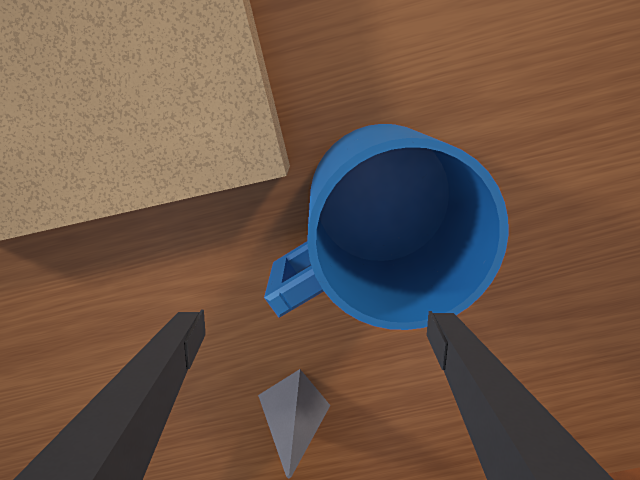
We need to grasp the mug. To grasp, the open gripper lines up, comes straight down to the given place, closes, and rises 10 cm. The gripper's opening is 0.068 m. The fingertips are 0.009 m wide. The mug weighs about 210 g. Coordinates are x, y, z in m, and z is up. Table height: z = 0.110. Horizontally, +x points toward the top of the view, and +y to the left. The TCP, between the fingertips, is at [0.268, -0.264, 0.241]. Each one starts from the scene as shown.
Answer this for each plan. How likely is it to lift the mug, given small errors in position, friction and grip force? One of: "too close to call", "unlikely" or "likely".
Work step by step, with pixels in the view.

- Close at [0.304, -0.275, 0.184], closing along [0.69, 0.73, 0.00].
Open fingertips: [278, 111] and [400, 228]
Their height above the table: 0.074 m
Way in: clear.
The fingers overlap it by 0.007 m from their tips.
Width at the pads: 0.003 m
Once gripped, the pads press on it head-on.
Weight: about 210 g
Center of mass: [380, 217], 0.037 m horizontally from the middle of where it's gripped
The pads can hold that.
Answer: likely

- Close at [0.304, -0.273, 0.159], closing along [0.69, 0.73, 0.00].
Open fingertips: [278, 110] and [387, 214]
Their height above the table: 0.049 m
Way in: clear.
The fingers overlap it by 0.032 m from their tips.
Width at the pads: 0.004 m
Once gripped, the pads press on it head-on.
Weight: about 210 g
Center of mass: [380, 217], 0.037 m horizontally from the middle of where it's gripped
The pads can hold that.
Answer: likely

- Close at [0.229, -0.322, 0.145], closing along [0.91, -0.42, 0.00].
Open fingertips: [396, 354] and [458, 246]
Their height above the table: 0.035 m
Way in: a finger hits the mug at [484, 278].
Answer: unlikely

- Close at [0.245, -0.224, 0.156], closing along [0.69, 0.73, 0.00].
Open fingertips: [180, 236] and [285, 324]
Their height above the table: 0.046 m
Way in: clear.
Between the pads: nothing. They close 0.005 m to the side of it.
Answer: unlikely

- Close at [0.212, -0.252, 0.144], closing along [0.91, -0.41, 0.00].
Open fingertips: [269, 380] and [319, 277]
Their height above the table: 0.034 m
Way in: a finger hits the mug at [318, 291].
Answer: unlikely
